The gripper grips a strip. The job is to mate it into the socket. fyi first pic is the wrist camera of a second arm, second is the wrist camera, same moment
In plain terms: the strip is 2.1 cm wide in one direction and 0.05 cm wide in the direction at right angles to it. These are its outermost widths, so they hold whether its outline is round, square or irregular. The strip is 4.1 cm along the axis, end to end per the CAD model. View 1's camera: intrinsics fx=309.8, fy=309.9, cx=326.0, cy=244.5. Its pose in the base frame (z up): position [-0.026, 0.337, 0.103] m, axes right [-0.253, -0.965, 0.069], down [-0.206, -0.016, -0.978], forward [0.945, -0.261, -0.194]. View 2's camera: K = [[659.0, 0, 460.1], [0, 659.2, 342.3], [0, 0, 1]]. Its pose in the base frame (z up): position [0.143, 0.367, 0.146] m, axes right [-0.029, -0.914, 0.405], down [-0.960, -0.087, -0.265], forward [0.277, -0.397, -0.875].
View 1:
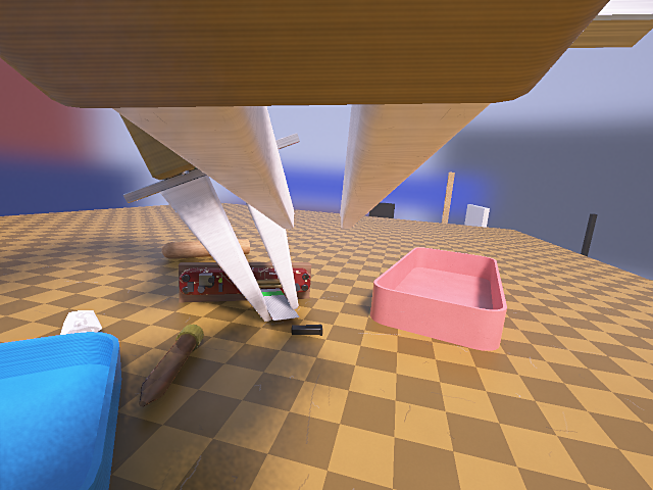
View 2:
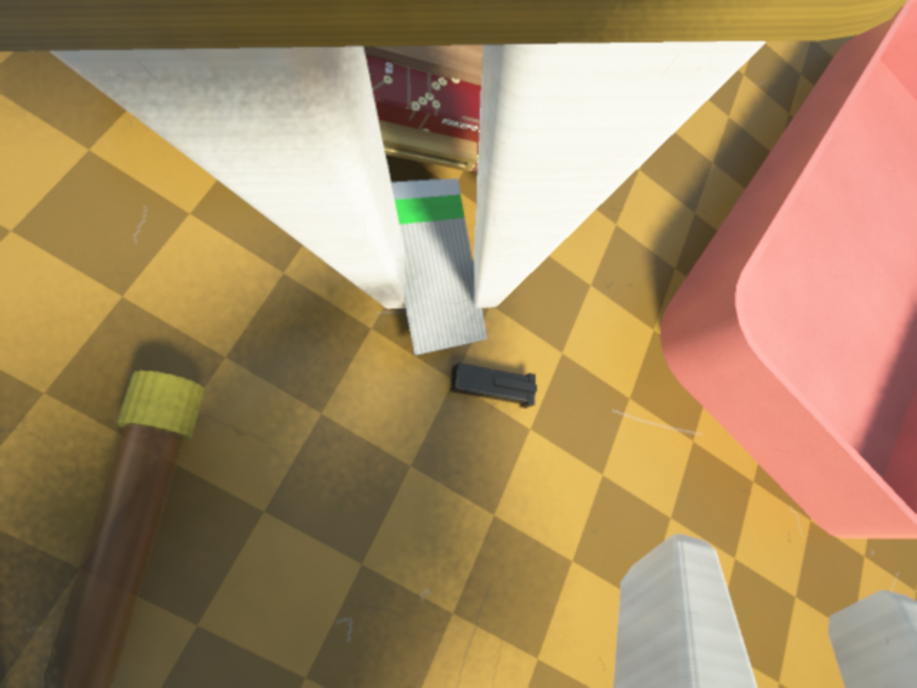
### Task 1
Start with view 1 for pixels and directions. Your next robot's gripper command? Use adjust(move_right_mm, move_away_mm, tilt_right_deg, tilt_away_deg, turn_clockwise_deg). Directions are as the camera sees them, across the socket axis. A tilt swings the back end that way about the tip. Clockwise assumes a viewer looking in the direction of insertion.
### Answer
adjust(0.6, -2.5, -12, -17, -6)

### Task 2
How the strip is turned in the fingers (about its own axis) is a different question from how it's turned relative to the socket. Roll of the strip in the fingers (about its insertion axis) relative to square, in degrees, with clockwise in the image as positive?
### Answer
32°

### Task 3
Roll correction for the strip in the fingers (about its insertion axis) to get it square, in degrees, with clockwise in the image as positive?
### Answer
-32°
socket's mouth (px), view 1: (267, 284)
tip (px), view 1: (268, 289)
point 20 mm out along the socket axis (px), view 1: (269, 292)
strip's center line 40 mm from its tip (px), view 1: (286, 318)
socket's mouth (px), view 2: (424, 155)
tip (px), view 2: (421, 181)
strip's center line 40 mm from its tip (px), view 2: (451, 342)
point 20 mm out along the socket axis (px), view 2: (425, 231)
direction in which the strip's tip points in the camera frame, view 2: [-0.18, -0.98, -0.05]
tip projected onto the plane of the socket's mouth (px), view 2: (420, 161)
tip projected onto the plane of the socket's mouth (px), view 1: (267, 287)
